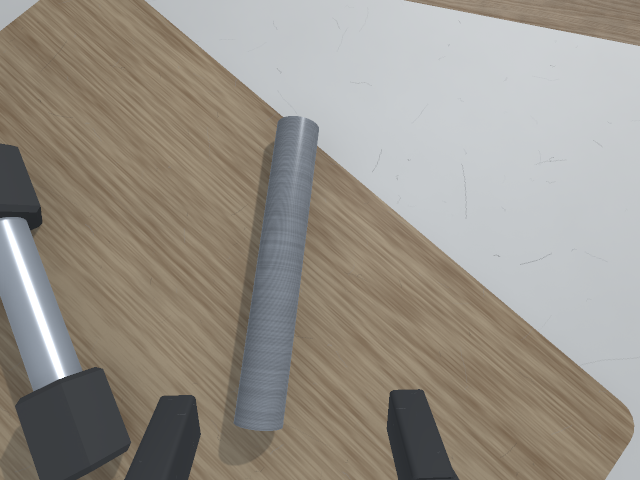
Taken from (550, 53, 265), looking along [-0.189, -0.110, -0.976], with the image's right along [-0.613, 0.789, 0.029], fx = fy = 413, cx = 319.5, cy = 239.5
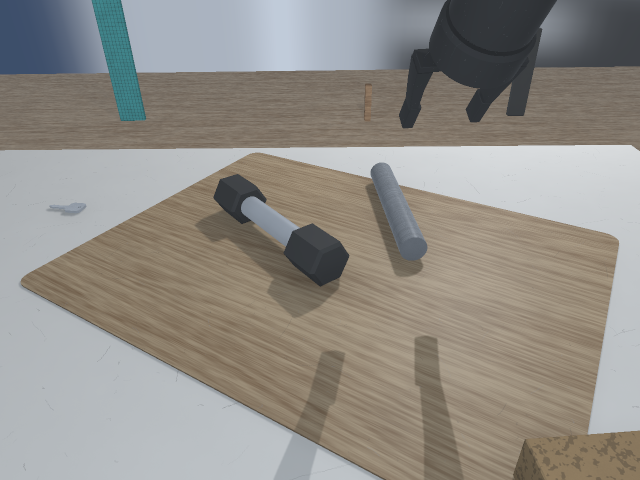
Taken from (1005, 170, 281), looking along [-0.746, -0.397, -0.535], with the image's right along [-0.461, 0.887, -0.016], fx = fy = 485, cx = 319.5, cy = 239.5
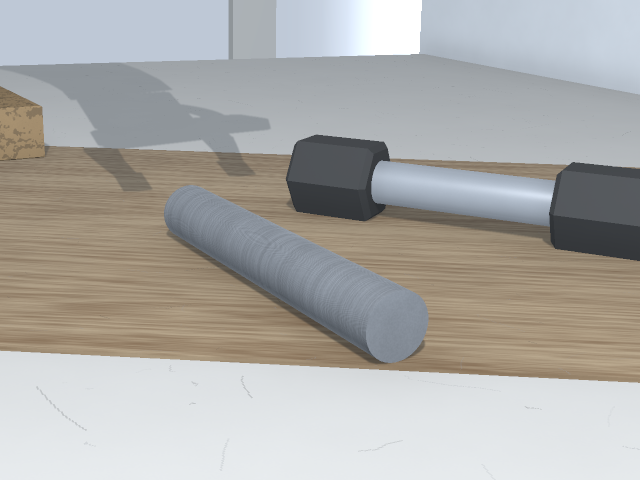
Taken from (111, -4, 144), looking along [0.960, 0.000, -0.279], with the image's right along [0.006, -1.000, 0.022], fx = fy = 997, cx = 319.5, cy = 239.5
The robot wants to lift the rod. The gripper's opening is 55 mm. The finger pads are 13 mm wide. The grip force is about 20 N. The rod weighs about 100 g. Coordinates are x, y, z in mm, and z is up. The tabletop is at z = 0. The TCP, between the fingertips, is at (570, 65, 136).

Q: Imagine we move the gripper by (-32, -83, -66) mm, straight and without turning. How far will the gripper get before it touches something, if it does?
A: All the way
